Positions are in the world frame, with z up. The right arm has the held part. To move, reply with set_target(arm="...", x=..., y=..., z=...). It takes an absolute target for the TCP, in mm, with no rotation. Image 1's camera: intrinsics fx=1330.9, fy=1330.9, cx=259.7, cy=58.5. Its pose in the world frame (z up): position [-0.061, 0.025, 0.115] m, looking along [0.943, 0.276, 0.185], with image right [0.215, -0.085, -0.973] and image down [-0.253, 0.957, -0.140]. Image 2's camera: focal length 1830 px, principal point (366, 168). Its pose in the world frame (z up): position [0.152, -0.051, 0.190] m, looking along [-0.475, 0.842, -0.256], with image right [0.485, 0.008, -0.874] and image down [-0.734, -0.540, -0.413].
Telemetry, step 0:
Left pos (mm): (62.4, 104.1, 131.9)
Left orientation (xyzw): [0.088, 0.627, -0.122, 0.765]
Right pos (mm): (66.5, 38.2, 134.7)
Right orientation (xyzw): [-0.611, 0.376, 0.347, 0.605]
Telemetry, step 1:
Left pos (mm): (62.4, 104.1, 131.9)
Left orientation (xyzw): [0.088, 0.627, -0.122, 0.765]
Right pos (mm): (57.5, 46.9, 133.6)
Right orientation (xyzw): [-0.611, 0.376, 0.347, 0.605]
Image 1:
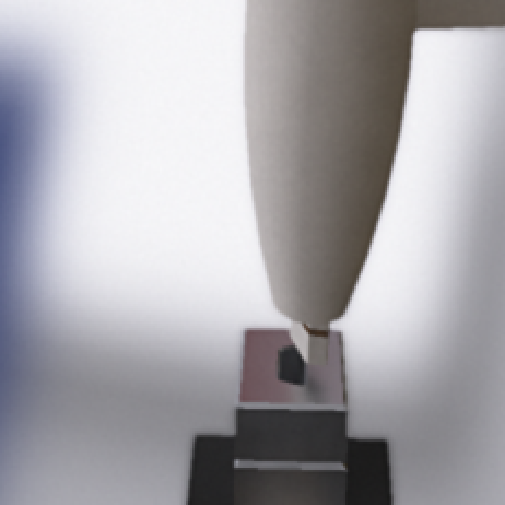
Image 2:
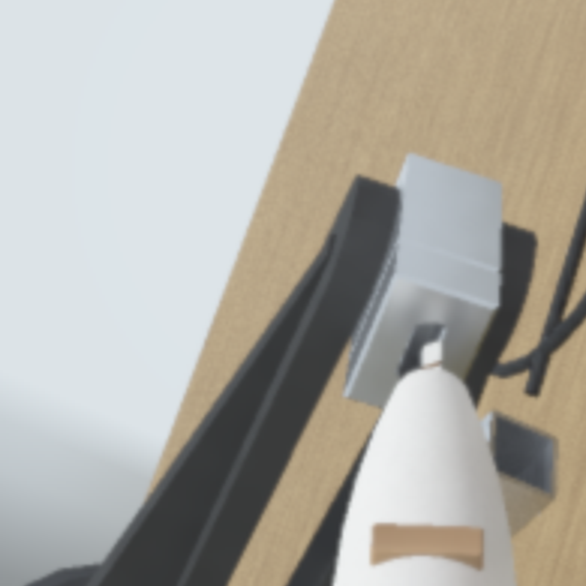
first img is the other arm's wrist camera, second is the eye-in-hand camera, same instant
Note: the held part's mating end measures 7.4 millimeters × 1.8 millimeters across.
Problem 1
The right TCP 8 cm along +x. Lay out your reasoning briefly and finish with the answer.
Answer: Now at (57.5, 46.9, 133.6)
Move by (80.0, 0.0, 0.0)
x: 57.5 + 80.0 = 137.5
y: 46.9 + 0.0 = 46.9
z: 133.6 + 0.0 = 133.6
Final answer: set_target(arm="right", x=137.5, y=46.9, z=133.6)
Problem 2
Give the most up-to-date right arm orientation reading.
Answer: [-0.611, 0.376, 0.347, 0.605]
